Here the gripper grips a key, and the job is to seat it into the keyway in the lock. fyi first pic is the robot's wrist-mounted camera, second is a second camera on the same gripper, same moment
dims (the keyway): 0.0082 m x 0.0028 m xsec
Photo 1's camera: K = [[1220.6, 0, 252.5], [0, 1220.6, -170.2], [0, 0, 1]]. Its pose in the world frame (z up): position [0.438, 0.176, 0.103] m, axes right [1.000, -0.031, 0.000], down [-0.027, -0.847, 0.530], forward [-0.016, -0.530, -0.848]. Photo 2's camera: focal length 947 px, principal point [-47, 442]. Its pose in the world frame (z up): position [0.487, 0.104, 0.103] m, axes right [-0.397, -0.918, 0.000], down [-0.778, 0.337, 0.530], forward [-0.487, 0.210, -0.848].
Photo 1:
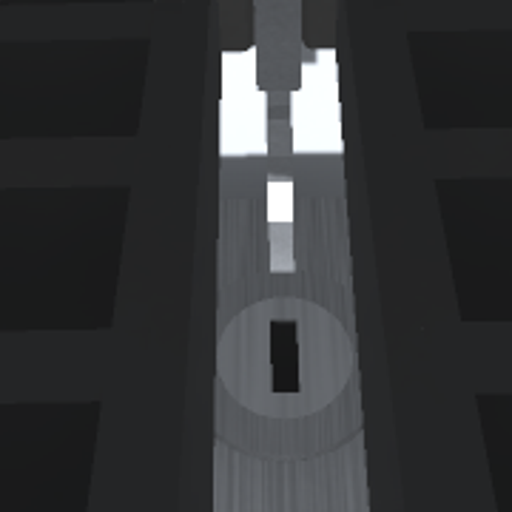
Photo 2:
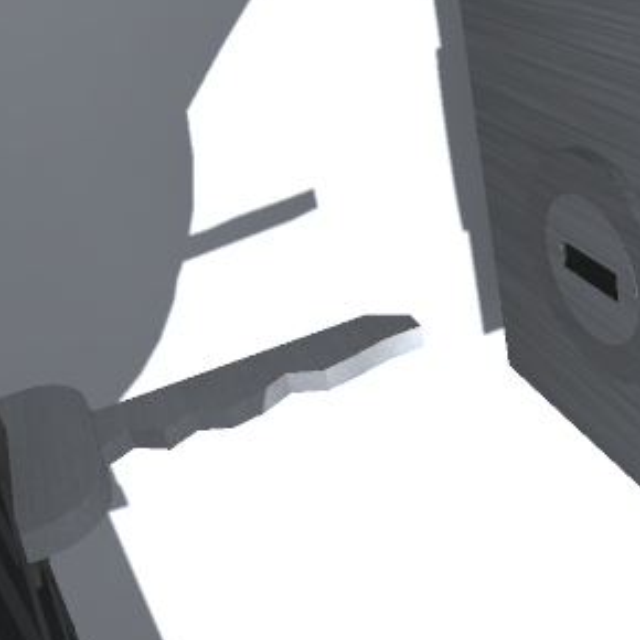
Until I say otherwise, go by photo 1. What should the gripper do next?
It's lined up and straight, so push it straight in.
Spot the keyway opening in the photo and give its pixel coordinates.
[284, 355]
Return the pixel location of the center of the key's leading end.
[281, 261]
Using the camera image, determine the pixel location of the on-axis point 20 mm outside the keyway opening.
[280, 219]
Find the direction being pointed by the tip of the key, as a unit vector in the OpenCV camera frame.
[0.03, 0.85, 0.53]
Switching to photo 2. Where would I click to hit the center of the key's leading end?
[417, 330]
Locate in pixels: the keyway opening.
[589, 269]
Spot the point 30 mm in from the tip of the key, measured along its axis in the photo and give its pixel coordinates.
[93, 444]
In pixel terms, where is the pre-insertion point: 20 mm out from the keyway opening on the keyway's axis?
[351, 354]
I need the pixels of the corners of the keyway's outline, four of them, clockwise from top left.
[561, 238], [617, 274], [618, 303], [564, 266]
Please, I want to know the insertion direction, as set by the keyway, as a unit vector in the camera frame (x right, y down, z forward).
[0.92, -0.34, -0.21]
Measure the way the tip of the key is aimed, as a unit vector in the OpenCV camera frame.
[0.92, -0.33, -0.21]
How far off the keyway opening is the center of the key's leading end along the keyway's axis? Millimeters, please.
14 mm
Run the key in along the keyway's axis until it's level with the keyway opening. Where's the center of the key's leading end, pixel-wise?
[589, 269]
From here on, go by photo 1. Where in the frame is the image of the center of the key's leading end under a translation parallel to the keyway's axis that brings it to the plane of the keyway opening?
[284, 355]
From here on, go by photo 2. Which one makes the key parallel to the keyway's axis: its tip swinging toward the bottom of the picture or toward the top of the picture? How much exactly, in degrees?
Up, 0.3°
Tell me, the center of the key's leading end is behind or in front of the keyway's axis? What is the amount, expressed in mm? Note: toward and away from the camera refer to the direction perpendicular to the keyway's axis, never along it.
0 mm
